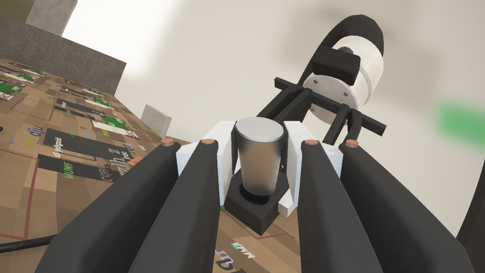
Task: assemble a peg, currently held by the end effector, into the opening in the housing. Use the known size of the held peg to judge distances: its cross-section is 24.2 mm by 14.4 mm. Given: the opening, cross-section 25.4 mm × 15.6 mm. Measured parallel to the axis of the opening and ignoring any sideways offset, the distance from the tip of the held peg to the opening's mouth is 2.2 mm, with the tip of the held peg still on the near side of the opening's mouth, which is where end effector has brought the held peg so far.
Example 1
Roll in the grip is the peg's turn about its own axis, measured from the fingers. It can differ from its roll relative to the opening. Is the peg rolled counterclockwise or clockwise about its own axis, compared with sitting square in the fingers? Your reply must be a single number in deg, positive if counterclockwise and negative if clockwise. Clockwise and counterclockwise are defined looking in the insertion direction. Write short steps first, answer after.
Across its tip, its midline runs from [244, 183] to [273, 189]
Square in the fingers, that would run from [244, 186] to [274, 186]
So it's rolled about 12° clockwise
So: -12

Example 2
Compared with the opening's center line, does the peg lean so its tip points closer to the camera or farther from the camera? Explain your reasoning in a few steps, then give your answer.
Tip at [259, 186]
50 mm back along its center line: [259, 153]
If it were straight, that would be at [257, 142]
The difference has a component of 9.9 px closer to the camera
At about 1.35 px/mm, that's 9.9 / 1.35 = 7.3 mm
Its tail end leans asin(7.3 / 50) = 8° that way, so its tip points farther from the camera
So: Farther

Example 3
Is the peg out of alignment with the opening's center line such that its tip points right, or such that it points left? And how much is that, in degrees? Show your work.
Tip at [259, 186]
50 mm back along its center line: [259, 153]
If it were straight, that would be at [257, 142]
The difference has a component of 1.5 px right
At about 1.76 px/mm, that's 1.5 / 1.76 = 0.9 mm
Its tail end leans asin(0.9 / 50) = 1° that way, so its tip points left
So: 1 degree left

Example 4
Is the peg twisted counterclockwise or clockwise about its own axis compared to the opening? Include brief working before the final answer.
Across its tip, its midline runs from [244, 183] to [273, 189]
Matched to the opening, that would run from [247, 178] to [271, 195]
So it's rolled about 26° counterclockwise
So: Counterclockwise

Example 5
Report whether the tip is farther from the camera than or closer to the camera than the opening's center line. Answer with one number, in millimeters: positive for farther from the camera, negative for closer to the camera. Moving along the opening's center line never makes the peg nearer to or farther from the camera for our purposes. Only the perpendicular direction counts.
3.6

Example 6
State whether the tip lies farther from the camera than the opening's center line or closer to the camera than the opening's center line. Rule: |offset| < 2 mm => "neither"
Farther

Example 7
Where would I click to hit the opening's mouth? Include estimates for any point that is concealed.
[253, 192]

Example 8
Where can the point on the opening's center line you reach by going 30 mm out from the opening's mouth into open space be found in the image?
[251, 170]

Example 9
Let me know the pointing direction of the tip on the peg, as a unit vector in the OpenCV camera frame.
[0.06, 0.56, 0.83]

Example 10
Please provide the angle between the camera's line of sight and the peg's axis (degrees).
22
